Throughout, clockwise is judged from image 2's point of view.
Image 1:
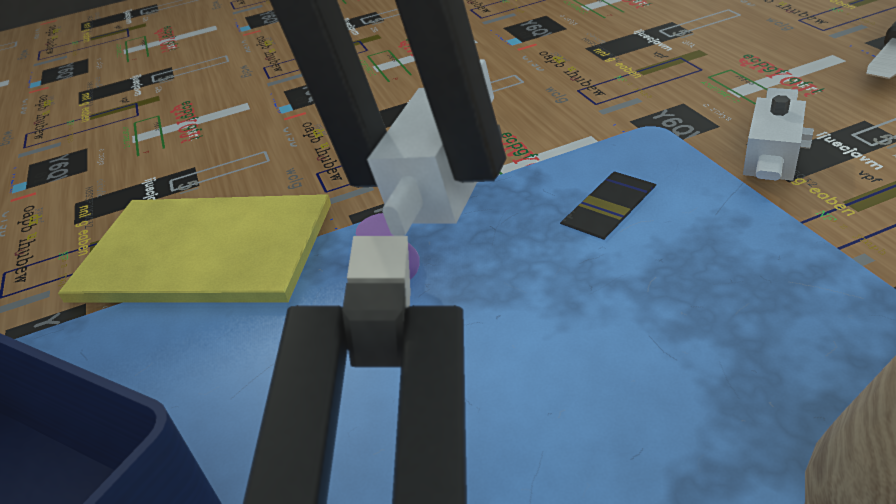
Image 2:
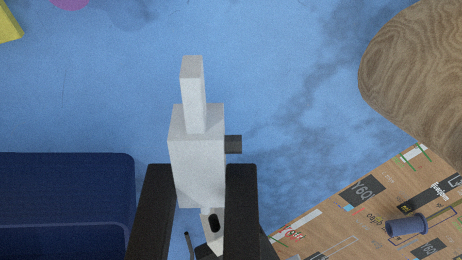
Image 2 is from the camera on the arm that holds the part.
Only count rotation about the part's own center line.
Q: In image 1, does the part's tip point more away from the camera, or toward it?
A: Toward
